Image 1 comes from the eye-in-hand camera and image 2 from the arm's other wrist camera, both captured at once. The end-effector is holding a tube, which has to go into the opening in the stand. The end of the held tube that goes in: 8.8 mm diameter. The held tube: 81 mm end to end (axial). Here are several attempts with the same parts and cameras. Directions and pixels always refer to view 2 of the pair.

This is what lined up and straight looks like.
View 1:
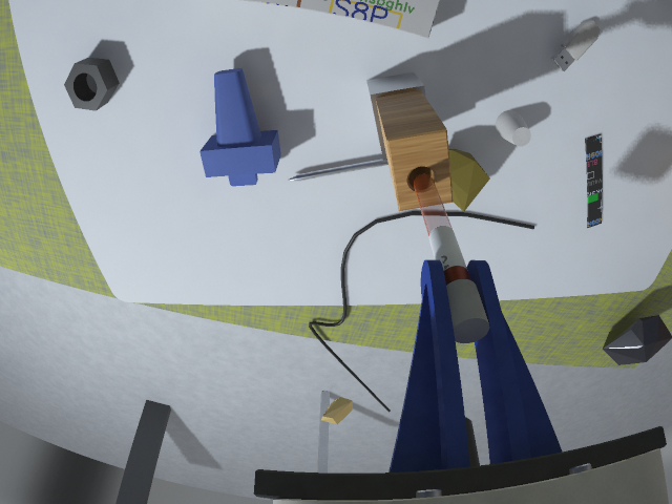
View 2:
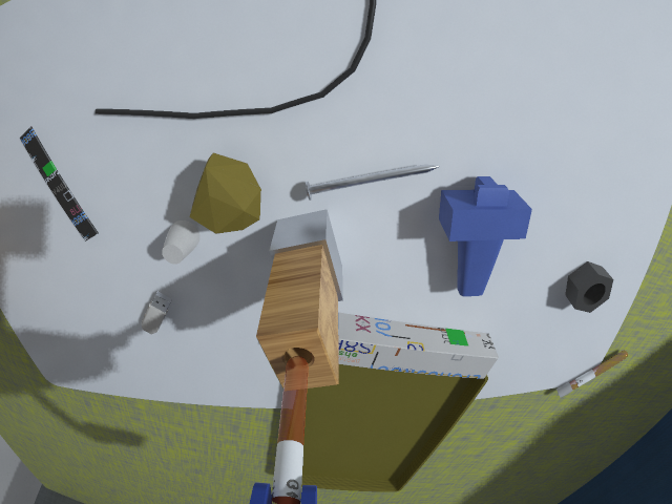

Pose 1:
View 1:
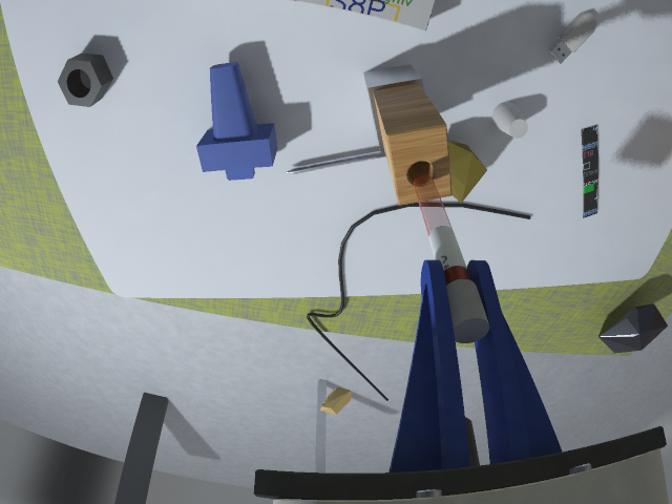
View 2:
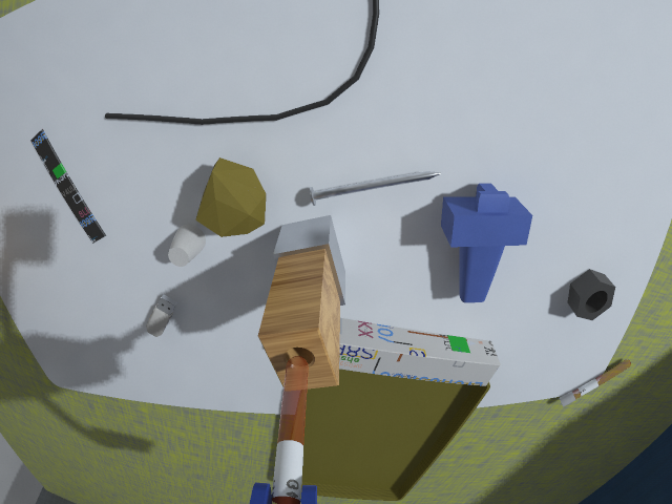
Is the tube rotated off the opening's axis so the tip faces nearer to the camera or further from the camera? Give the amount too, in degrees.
nearer, 2°

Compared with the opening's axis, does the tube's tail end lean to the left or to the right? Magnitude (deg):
right, 1°

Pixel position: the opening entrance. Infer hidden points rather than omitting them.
[299, 358]

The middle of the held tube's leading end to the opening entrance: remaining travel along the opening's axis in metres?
0.0019 m

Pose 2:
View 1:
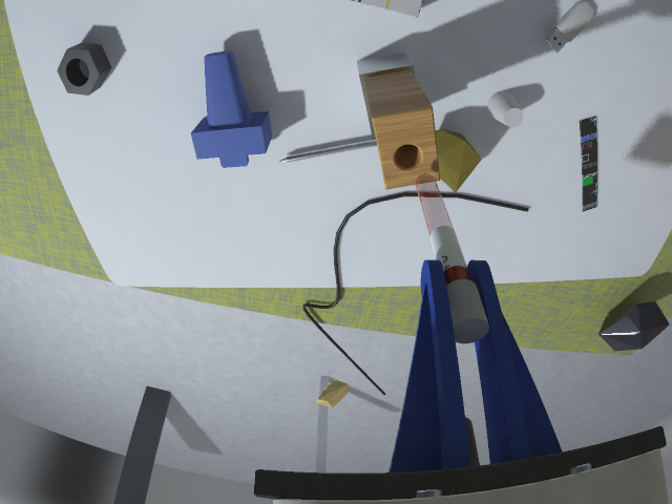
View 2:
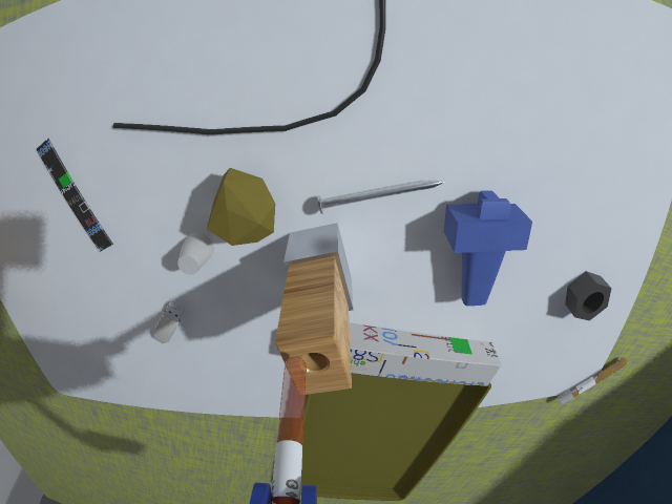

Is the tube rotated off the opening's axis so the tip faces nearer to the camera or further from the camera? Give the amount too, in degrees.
nearer, 2°

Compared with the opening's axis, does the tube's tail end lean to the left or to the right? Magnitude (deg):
right, 1°

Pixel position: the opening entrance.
[314, 363]

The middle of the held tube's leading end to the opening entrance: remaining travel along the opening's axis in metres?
0.0050 m

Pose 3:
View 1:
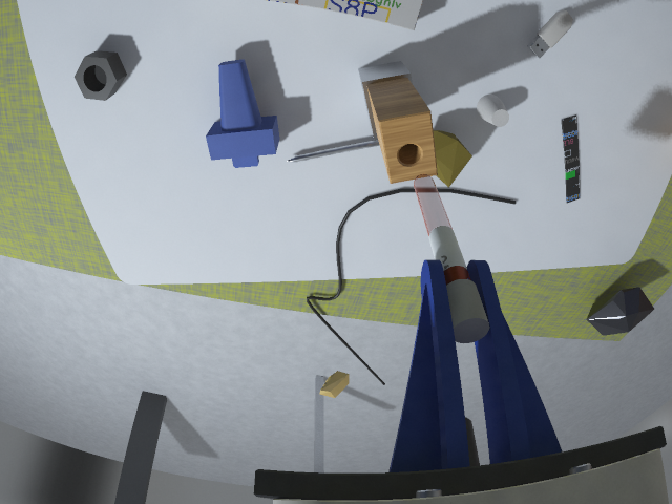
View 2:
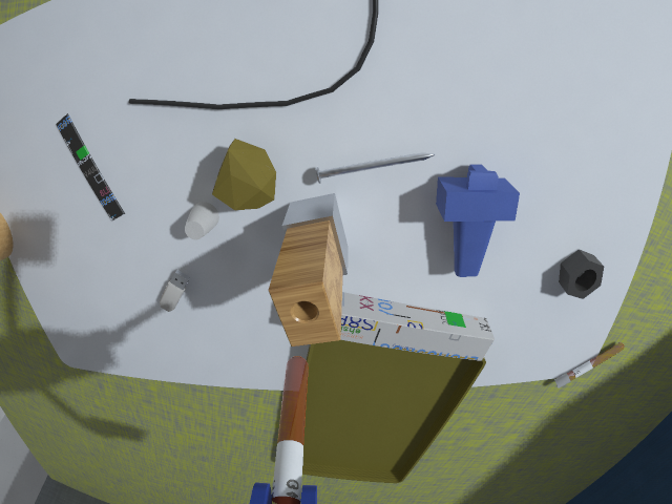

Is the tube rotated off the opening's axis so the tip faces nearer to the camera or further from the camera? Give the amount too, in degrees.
nearer, 2°

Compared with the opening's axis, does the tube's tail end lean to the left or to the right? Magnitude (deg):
right, 2°

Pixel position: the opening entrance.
[304, 312]

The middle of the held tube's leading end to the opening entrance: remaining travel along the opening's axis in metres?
0.0271 m
